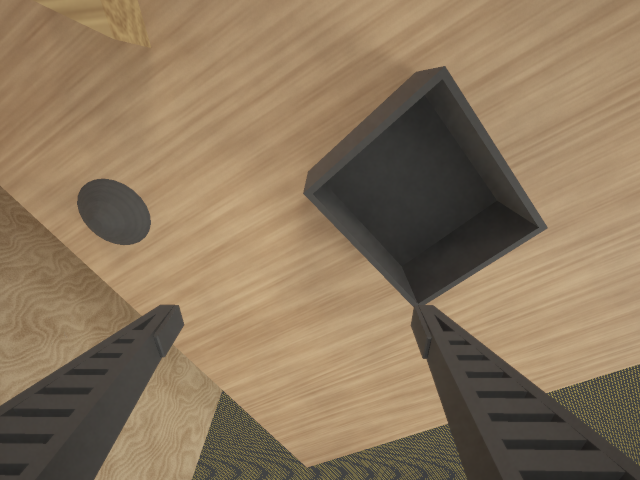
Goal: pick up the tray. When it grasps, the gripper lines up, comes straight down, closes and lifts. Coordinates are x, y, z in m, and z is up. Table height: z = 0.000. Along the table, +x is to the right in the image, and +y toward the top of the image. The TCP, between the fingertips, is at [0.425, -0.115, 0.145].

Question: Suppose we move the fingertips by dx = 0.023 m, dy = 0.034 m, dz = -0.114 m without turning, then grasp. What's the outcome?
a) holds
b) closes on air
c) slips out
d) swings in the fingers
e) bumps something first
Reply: a

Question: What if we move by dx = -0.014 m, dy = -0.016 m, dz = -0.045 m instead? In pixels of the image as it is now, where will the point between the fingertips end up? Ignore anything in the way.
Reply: [276, 278]

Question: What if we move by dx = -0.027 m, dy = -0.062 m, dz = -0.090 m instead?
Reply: [272, 297]
